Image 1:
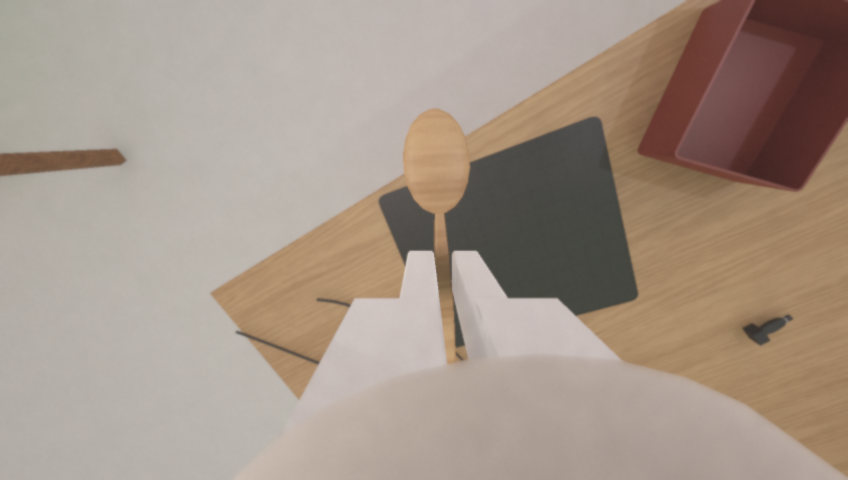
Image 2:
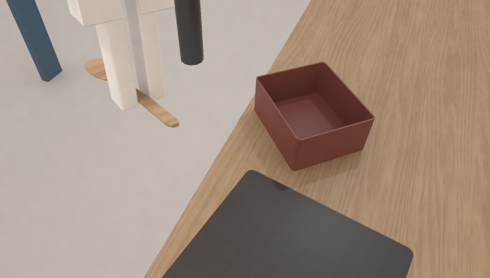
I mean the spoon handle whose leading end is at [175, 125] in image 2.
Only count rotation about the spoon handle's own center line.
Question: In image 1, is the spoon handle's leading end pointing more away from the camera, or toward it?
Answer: Away
